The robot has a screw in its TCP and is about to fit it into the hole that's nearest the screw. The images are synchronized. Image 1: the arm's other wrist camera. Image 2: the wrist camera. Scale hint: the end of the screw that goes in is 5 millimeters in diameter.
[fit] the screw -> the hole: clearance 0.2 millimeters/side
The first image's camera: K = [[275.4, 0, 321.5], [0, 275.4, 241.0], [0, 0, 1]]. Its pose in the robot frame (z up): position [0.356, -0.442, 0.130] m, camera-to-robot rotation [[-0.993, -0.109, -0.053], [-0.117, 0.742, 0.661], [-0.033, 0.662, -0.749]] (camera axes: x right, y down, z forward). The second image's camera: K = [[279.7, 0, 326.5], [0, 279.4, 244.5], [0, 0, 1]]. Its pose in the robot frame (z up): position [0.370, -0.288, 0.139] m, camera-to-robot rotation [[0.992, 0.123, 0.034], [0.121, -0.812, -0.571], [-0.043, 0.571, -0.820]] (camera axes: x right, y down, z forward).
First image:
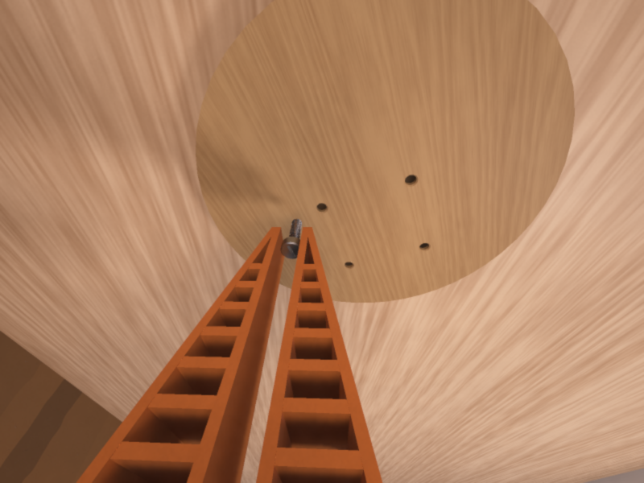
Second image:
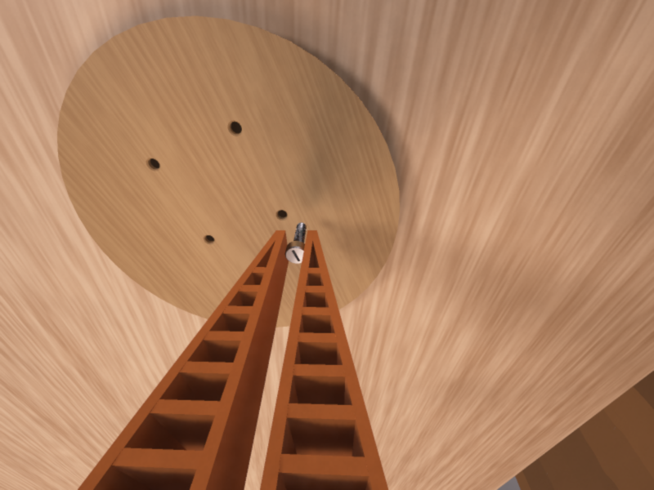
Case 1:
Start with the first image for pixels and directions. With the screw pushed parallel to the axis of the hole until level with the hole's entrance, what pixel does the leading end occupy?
(299, 208)

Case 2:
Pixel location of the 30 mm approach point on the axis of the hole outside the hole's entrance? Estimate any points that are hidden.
(319, 247)

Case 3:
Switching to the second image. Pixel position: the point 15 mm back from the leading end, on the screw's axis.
(298, 245)

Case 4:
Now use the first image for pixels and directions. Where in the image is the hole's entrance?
(321, 208)

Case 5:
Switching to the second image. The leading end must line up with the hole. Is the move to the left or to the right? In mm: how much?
11 mm left

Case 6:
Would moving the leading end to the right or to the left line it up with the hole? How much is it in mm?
11 mm left

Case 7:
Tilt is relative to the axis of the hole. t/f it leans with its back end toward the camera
false

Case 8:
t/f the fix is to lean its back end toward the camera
true

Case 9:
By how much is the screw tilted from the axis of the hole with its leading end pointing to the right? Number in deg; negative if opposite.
-1

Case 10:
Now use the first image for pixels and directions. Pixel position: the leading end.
(297, 222)

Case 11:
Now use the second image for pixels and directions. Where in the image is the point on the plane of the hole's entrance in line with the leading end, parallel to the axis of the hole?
(304, 214)

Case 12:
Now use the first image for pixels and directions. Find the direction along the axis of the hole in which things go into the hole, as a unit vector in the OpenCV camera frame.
[0.03, -0.66, 0.75]

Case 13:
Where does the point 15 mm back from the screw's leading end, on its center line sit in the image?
(293, 241)

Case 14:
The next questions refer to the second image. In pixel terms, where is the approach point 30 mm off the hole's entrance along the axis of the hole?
(269, 248)

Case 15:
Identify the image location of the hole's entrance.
(282, 215)

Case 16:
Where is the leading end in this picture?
(301, 226)

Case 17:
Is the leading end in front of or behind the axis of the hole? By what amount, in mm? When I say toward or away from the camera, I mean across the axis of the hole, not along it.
4 mm in front

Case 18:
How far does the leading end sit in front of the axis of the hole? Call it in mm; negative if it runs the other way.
4

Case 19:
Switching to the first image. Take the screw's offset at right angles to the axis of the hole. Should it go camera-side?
Yes.

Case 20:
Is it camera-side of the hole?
No.
